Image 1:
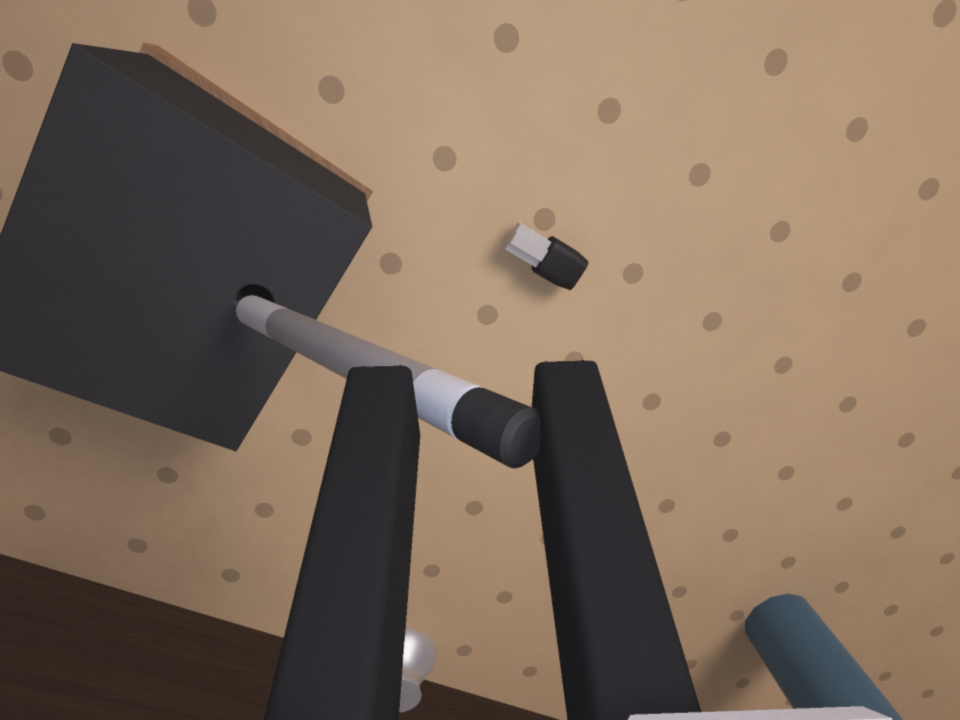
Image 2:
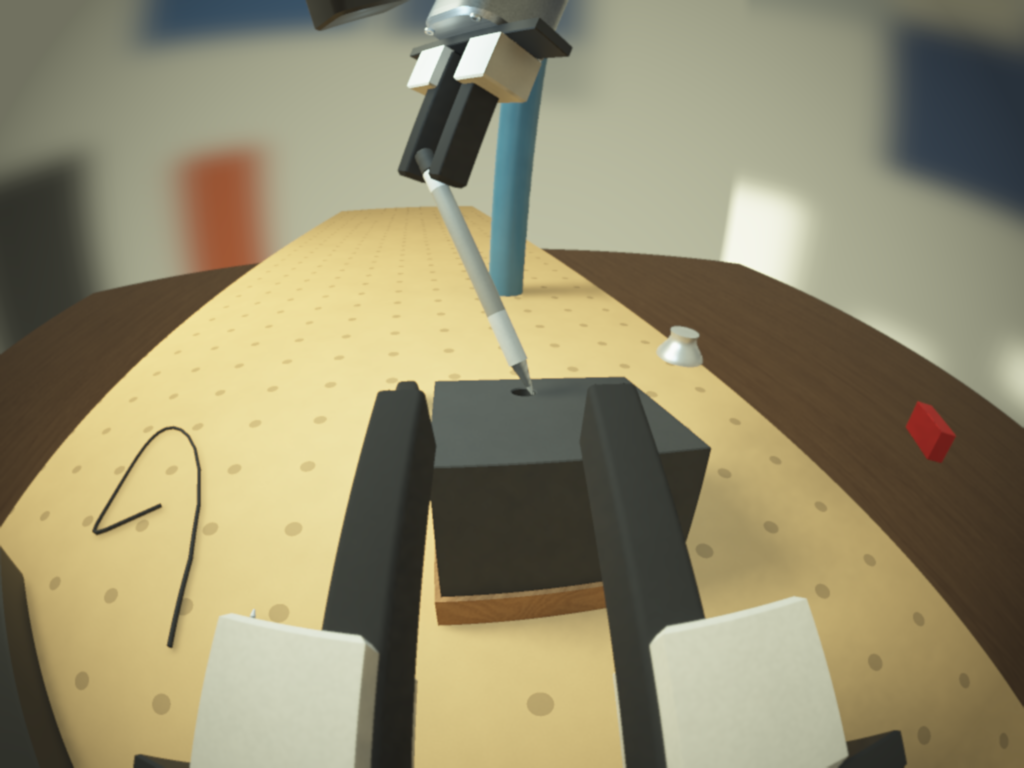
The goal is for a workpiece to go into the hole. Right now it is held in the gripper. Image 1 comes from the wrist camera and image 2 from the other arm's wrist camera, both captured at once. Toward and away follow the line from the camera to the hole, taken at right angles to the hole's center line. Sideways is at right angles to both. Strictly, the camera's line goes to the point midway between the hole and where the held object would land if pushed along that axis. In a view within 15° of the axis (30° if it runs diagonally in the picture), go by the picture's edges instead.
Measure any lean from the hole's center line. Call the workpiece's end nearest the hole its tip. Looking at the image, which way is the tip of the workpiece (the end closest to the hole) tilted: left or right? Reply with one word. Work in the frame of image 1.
left
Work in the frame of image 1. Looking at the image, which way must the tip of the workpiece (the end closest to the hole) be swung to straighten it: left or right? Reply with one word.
right
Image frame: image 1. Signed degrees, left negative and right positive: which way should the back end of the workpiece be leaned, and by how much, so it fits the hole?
-19.4°
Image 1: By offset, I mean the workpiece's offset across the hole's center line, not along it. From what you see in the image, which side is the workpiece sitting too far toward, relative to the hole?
The left
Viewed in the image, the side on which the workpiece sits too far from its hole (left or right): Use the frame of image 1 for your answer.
Left
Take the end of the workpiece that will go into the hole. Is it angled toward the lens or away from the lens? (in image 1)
Away from the lens
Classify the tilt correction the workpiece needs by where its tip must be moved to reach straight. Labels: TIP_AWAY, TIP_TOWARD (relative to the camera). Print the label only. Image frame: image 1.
TIP_TOWARD
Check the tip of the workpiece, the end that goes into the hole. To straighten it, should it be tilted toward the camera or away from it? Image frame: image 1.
Toward the camera
